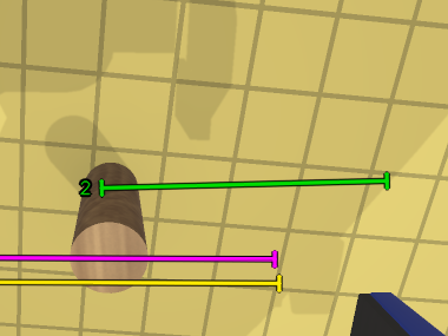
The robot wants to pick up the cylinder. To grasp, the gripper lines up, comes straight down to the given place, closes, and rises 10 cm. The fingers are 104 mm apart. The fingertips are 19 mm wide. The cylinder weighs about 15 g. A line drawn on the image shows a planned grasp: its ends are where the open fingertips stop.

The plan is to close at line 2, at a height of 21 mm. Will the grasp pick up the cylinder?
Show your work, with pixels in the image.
Open fingertips: [101, 188] and [386, 180]
Way in: a finger hits the cylinder at [92, 266].
Answer: No
